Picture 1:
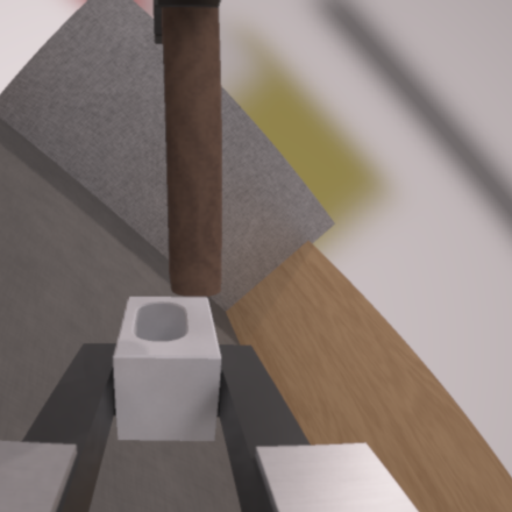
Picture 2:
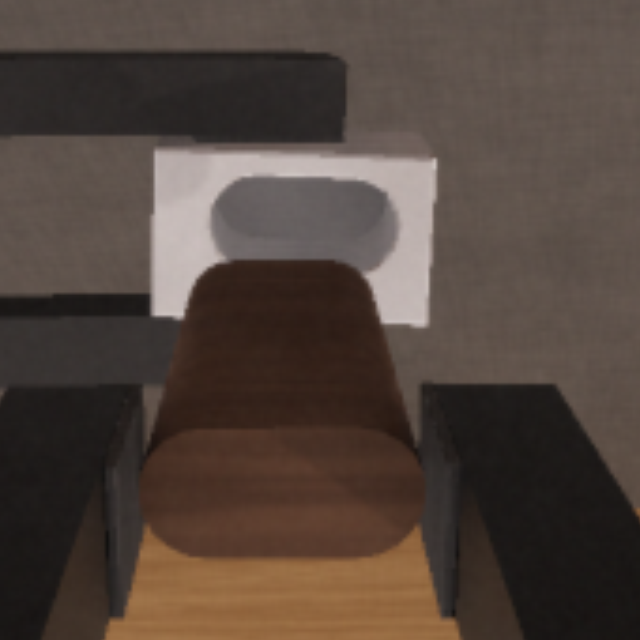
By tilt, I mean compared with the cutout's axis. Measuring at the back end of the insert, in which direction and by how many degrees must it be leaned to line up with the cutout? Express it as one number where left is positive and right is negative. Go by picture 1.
-2°
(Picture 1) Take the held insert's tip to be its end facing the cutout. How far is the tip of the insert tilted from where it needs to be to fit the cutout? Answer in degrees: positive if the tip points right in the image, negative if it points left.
+2°
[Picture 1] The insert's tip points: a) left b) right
b
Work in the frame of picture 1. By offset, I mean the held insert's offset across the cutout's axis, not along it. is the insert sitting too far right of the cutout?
yes
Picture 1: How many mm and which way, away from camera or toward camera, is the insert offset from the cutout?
3.2 mm toward the camera.
